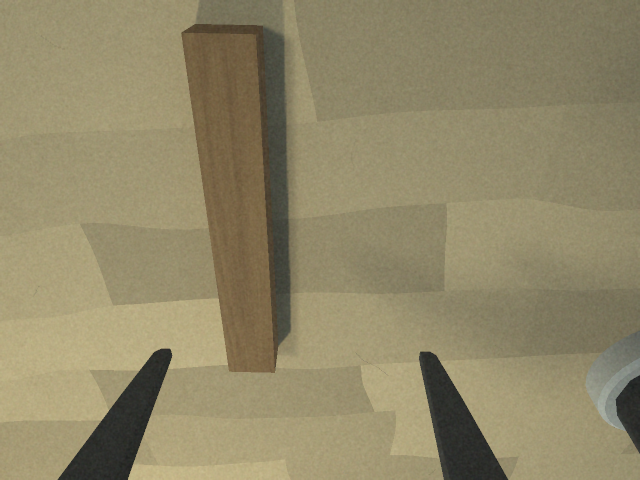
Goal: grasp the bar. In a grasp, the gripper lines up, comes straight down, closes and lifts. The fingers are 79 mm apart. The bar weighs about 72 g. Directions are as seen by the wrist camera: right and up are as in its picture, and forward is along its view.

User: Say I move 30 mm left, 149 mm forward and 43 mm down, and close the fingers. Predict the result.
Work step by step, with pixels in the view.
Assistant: Open fingertips: [200, 361] and [322, 363]
Their height above the table: 9 mm
Way in: clear.
Between the pads: nothing. They close 3 mm to the side of it.
Answer: The fingers miss it, and close on air.

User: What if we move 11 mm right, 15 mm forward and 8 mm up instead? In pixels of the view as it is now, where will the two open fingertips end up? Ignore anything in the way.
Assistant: [217, 319] and [441, 321]

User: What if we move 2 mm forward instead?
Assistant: [173, 350] and [417, 353]

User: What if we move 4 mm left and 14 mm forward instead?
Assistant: [171, 341] and [398, 344]

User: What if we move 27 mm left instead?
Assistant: [88, 352] and [335, 355]

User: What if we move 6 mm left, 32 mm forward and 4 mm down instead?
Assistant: [183, 341] and [386, 343]

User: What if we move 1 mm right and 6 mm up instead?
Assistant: [175, 333] and [423, 336]

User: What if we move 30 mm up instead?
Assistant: [171, 260] and [419, 261]

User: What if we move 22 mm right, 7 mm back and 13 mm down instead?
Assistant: [237, 399] and [497, 402]
